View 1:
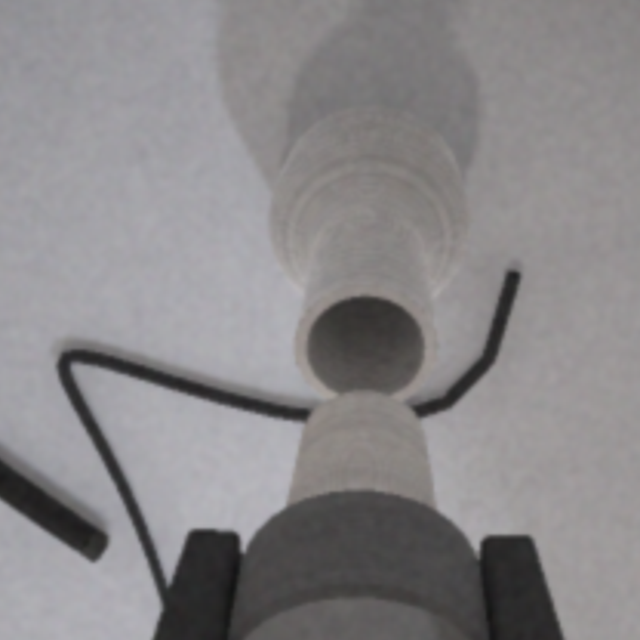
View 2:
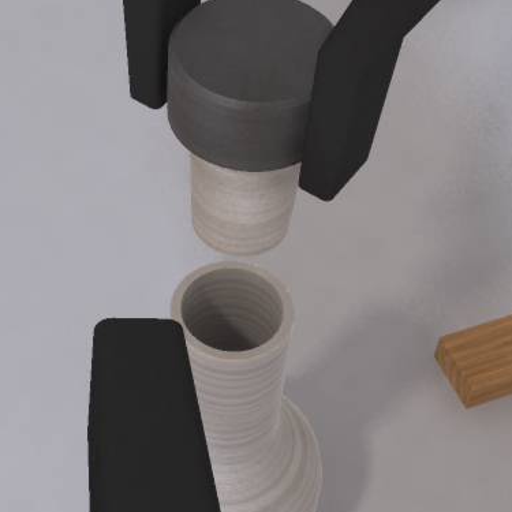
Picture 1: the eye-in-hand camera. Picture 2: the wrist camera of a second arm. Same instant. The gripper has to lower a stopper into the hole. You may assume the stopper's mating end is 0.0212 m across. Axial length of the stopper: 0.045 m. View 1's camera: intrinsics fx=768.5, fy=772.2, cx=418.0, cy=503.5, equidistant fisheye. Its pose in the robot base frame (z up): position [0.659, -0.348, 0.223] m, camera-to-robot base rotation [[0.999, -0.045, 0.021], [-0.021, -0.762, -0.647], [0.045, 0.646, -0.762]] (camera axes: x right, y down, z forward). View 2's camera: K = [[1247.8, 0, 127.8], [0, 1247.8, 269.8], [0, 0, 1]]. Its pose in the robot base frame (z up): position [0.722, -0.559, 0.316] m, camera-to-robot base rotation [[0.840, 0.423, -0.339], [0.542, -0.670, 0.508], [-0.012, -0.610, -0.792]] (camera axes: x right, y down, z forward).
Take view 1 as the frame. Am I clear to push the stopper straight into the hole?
Yes. It's lined up and straight, so push it straight in.
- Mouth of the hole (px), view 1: (365, 350)
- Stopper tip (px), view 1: (363, 444)
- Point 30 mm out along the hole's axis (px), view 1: (363, 445)
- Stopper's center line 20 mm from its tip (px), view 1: (361, 532)
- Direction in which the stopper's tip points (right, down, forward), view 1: [-0.04, -0.64, 0.77]
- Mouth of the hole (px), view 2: (232, 308)
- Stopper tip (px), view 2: (240, 218)
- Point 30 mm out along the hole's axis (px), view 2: (240, 219)
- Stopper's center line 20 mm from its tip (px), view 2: (247, 147)
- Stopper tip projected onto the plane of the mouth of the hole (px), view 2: (232, 308)
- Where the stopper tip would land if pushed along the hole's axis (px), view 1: (365, 349)
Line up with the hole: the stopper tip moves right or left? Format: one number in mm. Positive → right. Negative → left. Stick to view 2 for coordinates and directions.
0
